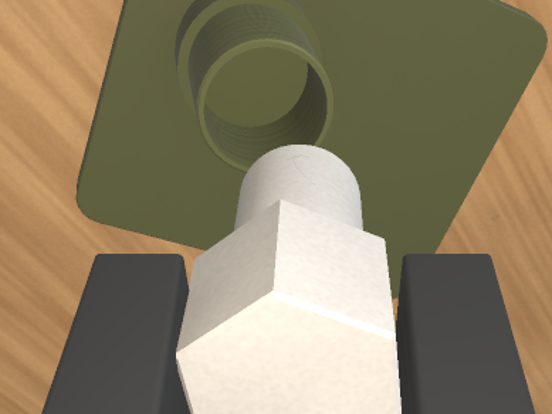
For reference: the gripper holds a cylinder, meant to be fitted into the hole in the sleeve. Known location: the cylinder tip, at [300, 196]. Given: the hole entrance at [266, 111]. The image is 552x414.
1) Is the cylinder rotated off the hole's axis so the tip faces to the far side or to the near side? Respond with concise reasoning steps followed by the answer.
Tip at [300, 196]
30 mm back along its center line: [295, 312]
If it were straight, that would be at [343, 311]
The difference has a component of 13.0 px to the near side
At about 6.65 px/mm, that's 13.0 / 6.65 = 2.0 mm
Its rear end leans asin(2.0 / 30) = 4° that way, so its tip points to the far side
Answer: Far side
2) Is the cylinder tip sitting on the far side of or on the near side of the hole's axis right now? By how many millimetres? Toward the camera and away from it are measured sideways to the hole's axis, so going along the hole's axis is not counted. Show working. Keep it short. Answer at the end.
Tip at [300, 196], hole at [266, 111]
Gap along the axis ≈ 35.5 mm
Pushed straight in, it lands at [266, 104]
Its miss has a component of 5.8 px to the near side
Scale that way ≈ 5.39 px/mm
Offset = 5.8 / 5.39 = 1.1 mm
Answer: Near side, 1.1 mm
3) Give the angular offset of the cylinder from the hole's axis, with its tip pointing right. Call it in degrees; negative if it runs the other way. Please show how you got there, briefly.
Tip at [300, 196]
30 mm back along its center line: [295, 312]
If it were straight, that would be at [343, 311]
The difference has a component of 44.7 px left
At about 8.26 px/mm, that's 44.7 / 8.26 = 5.4 mm
Its rear end leans asin(5.4 / 30) = 10° that way, so its tip points right
Answer: +10
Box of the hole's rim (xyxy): [204, 47, 327, 169]
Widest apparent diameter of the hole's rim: 125 px
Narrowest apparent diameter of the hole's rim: 120 px
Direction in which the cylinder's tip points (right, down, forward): [0.00, -0.64, 0.76]
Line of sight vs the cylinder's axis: 27°
